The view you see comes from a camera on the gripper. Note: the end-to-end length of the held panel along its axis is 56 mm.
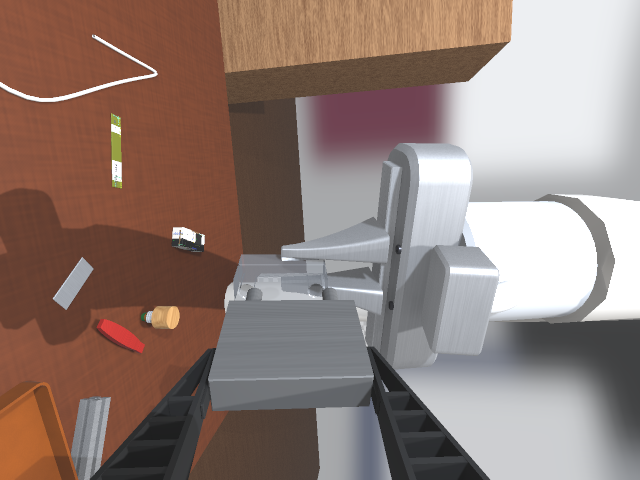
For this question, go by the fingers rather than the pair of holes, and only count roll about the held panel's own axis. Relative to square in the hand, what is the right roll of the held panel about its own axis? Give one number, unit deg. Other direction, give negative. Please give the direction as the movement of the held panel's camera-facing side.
0
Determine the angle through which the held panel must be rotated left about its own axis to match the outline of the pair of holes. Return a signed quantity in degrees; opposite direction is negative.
0
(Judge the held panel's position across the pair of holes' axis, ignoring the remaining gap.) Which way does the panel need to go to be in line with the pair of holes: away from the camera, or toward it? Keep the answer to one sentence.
It needs to go away from the camera.
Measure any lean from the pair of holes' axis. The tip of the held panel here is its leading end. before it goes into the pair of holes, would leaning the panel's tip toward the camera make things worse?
yes
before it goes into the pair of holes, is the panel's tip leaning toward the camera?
yes
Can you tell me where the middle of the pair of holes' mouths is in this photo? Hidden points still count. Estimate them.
[281, 291]
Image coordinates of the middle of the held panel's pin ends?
[292, 293]
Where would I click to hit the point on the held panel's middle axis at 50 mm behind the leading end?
[292, 379]
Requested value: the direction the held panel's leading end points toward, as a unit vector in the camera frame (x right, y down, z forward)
[-0.07, -0.44, 0.90]
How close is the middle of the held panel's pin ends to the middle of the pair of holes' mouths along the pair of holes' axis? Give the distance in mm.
11.3 mm
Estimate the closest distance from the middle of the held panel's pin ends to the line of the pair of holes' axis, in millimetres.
8.0 mm
